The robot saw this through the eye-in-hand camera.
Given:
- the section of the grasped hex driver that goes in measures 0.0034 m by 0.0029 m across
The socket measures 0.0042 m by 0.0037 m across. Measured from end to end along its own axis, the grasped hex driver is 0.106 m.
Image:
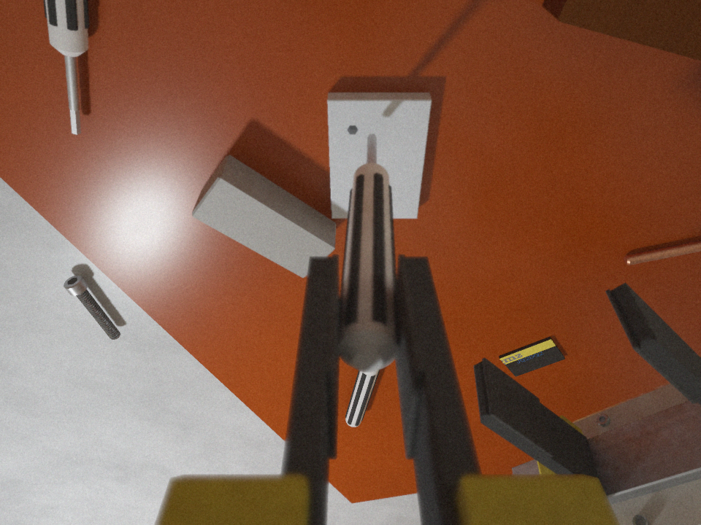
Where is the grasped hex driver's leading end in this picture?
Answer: x=372, y=137

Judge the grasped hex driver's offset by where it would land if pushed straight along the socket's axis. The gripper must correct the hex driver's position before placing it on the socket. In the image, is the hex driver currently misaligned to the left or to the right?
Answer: To the right

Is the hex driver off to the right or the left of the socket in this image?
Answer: The right

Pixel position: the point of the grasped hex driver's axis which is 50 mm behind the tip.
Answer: x=370, y=207

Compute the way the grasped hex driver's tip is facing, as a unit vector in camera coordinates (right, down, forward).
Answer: [0.05, -0.60, 0.80]

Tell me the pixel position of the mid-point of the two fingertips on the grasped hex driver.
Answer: x=367, y=297

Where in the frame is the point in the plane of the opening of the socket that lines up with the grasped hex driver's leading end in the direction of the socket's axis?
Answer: x=371, y=129

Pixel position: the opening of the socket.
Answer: x=352, y=129

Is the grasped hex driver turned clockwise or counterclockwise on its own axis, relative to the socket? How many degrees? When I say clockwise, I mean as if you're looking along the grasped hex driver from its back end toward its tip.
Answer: Unclear from this view: probably between 5.0° clockwise and 23.0° counterclockwise. I'd look again from closer, or from another side.

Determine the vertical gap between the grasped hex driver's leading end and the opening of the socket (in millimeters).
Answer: 6.5 mm

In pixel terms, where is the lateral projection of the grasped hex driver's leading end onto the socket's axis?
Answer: x=352, y=138

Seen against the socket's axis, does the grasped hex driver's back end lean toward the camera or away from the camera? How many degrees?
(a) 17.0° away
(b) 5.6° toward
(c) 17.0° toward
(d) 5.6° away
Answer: b

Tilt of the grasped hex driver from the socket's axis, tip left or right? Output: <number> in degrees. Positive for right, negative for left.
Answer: +2.3
